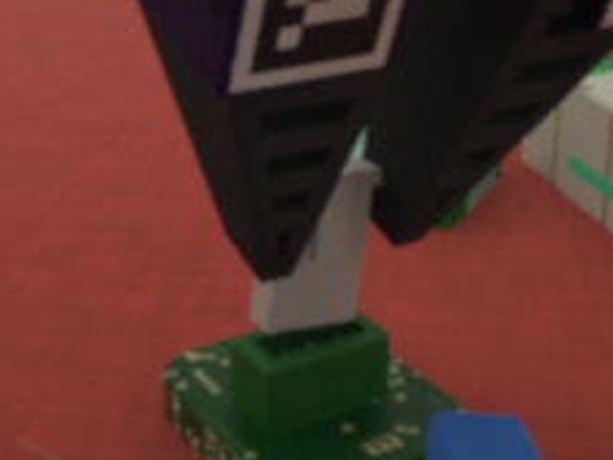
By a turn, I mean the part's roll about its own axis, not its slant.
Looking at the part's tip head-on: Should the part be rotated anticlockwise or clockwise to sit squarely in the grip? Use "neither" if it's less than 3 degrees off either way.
neither
